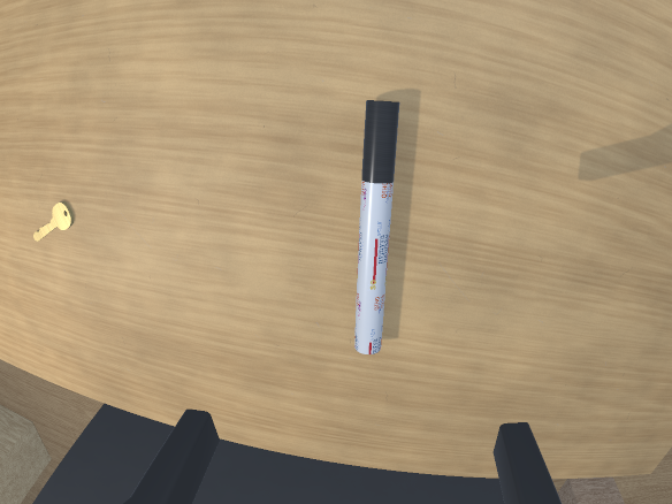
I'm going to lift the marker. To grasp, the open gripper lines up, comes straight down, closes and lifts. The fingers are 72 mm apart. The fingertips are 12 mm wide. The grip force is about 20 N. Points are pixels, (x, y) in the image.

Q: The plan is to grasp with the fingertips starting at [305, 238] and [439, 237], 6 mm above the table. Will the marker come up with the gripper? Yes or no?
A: Yes
